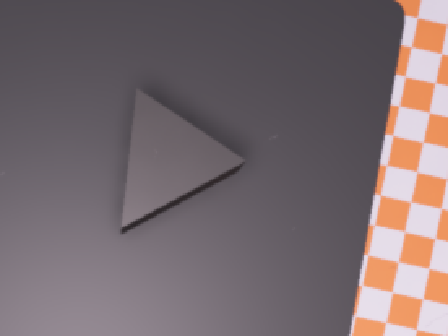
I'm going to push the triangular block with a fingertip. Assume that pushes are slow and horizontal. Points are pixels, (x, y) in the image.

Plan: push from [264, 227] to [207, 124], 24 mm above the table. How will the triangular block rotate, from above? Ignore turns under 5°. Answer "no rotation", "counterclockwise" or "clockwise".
counterclockwise
